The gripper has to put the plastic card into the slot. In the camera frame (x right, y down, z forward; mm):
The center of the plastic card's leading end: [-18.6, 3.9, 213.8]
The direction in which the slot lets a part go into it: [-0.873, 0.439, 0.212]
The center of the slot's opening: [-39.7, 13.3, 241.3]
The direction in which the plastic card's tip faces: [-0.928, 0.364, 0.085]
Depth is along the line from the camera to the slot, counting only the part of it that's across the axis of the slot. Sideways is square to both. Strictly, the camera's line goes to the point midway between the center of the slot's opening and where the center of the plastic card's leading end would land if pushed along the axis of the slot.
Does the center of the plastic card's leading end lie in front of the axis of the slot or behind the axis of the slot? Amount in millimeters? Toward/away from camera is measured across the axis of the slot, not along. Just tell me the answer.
In front, 22.0 mm

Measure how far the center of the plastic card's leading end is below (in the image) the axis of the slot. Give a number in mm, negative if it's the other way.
0.6

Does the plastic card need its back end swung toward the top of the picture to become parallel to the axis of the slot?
Yes

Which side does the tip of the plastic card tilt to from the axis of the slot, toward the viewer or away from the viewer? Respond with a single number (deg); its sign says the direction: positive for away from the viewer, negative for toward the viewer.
-7
